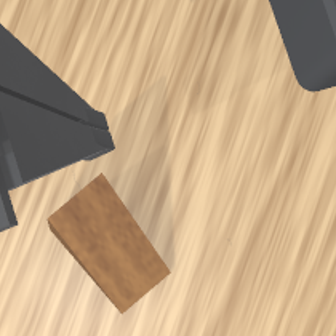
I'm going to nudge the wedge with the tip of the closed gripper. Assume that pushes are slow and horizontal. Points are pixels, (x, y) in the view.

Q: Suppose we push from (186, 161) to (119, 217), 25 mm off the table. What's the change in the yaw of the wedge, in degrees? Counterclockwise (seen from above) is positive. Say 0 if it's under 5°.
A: 0
